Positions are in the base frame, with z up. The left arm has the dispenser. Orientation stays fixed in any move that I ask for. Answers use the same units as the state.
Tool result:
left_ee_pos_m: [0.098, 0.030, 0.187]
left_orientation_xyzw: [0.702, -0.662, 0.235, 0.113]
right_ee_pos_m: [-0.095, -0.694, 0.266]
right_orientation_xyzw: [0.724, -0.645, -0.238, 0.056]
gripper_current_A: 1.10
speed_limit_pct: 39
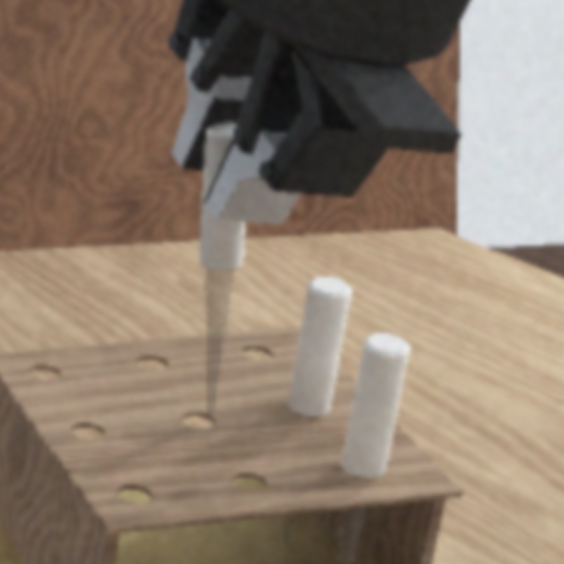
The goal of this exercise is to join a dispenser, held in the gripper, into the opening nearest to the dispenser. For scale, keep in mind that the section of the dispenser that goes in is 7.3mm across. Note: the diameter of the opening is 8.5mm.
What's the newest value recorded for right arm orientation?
[0.724, -0.645, -0.238, 0.056]
